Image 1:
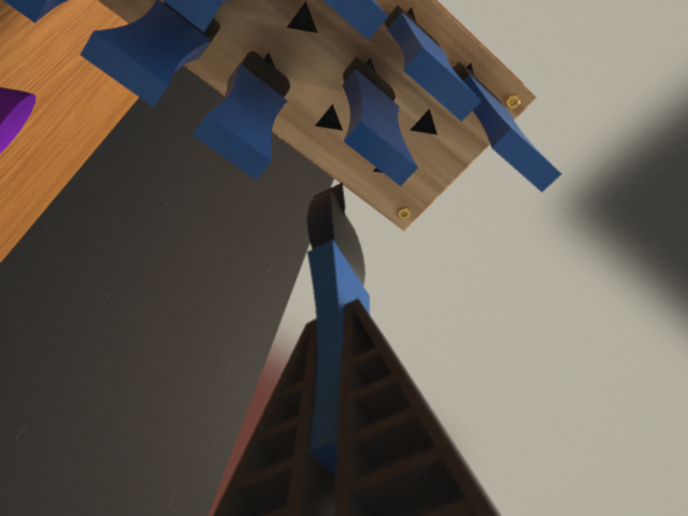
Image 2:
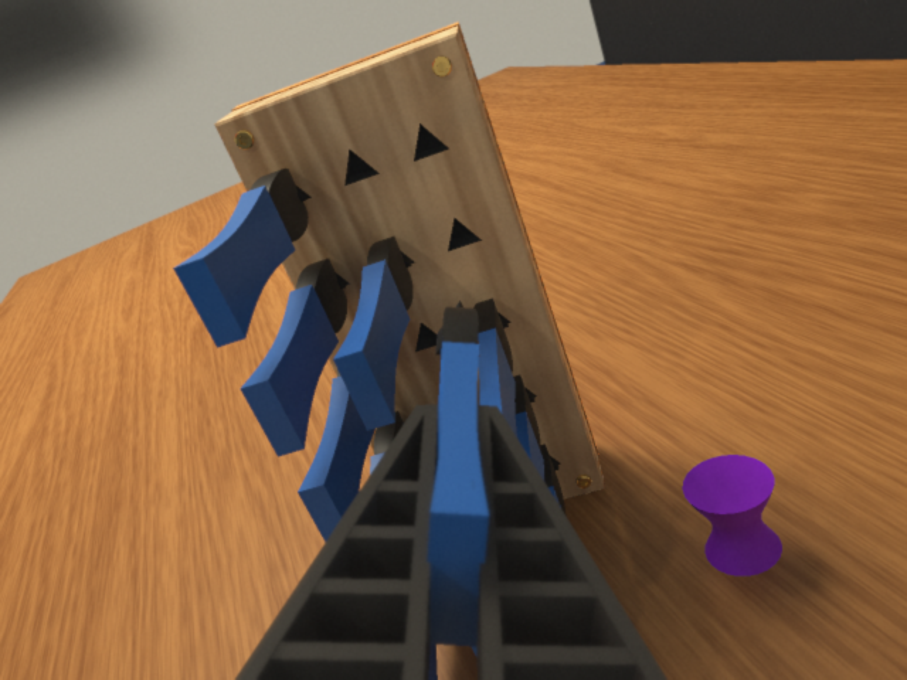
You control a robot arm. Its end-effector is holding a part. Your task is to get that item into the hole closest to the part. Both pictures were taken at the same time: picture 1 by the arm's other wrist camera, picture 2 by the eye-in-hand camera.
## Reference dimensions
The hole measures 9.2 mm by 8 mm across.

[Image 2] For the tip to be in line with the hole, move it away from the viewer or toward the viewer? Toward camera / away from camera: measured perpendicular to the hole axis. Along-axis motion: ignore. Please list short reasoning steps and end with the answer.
Image 2: tip at (458, 322), hole at (461, 236)
Image 1: tip at (332, 195), hole at (330, 120)
Let g be the gap along the axis, d the offset away from image 2's camera, and s the offset to the right in image 2
s ≈ -0.4 mm
In image 2 it looks 15.7 mm out along the axis: 0.33 g + 0.94 d = 15.7
In image 1 it looks 17.1 mm out along the axis: 0.31 g - 0.79 d + 0.53 s = 17.1
Solving: g = 51.9 mm, d = -1.5 mm
Final answer: Away
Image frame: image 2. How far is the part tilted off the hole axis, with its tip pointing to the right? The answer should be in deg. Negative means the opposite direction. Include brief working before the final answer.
Tip at (458, 322)
50 mm back along its center line: (456, 459)
If it were straight, that would be at (456, 493)
The difference has a component of 0.3 px to the left
At about 7.99 px/mm, that's 0.3 / 7.99 = 0.0 mm
Its tail end leans asin(0.0 / 50) = 0° that way
Final answer: 0
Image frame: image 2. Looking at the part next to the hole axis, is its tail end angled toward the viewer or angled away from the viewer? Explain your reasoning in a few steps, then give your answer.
If it were straight, the part would be seen about 26° from end-on
It's seen about 20° from end-on
Its tail end leans 26 - 20 = 6° toward the viewer, so its tip points away from the viewer
Final answer: Toward
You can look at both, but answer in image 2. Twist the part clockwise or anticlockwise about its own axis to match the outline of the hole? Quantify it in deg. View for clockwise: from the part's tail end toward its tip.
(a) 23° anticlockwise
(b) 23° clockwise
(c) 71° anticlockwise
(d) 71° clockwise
a
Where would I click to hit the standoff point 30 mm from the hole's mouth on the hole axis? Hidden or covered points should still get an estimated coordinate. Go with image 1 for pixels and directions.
(328, 155)
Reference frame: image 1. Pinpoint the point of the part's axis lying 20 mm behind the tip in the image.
(336, 244)
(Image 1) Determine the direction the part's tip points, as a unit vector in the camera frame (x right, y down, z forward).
[-0.06, -0.59, 0.81]
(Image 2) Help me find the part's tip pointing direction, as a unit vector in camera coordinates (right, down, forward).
[0.01, -0.36, 0.93]
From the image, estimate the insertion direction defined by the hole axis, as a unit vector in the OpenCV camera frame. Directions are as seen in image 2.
[0.01, -0.45, 0.89]
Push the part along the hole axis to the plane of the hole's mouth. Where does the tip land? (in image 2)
(459, 230)
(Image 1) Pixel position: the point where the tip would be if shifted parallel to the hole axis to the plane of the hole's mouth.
(333, 123)
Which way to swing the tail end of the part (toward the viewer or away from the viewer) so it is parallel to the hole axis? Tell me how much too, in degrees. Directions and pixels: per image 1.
Toward, 5°
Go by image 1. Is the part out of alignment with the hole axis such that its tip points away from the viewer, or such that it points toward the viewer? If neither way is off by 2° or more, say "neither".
Toward
